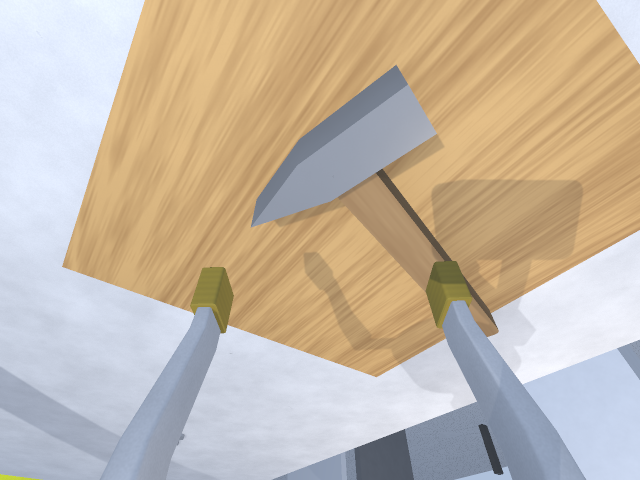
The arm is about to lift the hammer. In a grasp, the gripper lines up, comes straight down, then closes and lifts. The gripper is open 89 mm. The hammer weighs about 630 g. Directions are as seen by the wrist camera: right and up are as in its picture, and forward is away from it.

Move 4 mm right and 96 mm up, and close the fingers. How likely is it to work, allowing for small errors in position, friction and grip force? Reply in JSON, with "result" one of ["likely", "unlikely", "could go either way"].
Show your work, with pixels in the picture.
Open fingertips: (239, 67) and (439, 61)
Their height above the table: 17 mm
Way in: clear.
The fingers overlap it by 12 mm from their tips.
They meet a corner or a slope.
That's too steep for friction to hold.
Answer: {"result": "unlikely"}
